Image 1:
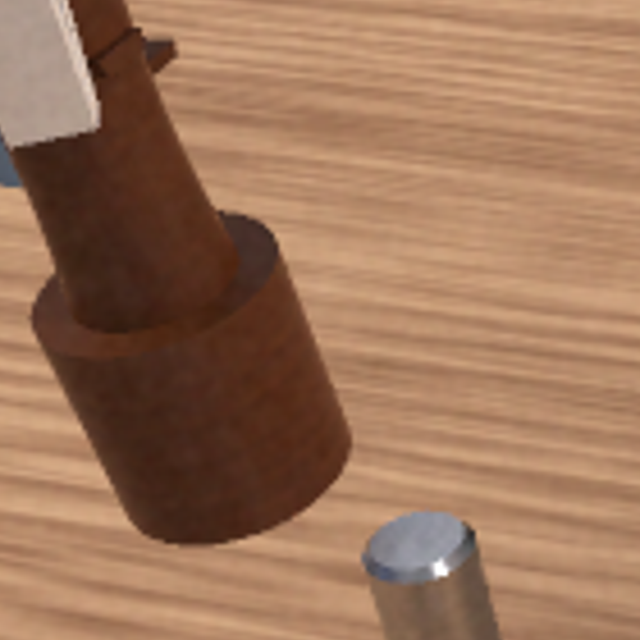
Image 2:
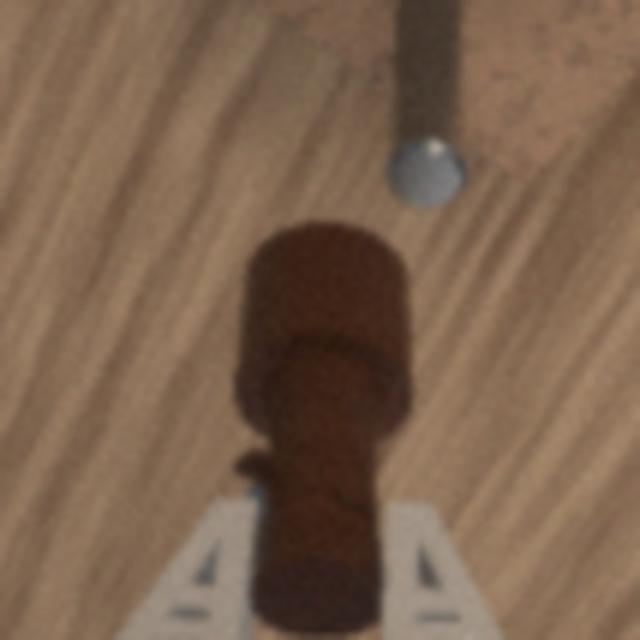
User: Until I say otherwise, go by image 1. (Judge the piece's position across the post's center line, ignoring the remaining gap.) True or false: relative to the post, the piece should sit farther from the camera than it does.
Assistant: False

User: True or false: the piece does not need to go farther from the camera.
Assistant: True

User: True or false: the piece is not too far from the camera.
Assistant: False

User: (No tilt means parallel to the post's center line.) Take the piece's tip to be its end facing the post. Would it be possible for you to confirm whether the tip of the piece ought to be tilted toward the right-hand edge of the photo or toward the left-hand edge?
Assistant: It ought to be tilted toward the left-hand edge.

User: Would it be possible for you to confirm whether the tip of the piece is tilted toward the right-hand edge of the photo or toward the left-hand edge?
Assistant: It is tilted toward the right-hand edge.

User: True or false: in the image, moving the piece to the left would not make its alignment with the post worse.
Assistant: False

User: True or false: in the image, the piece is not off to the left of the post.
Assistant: False

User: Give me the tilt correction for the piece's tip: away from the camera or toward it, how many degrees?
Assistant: Toward the camera, 2°
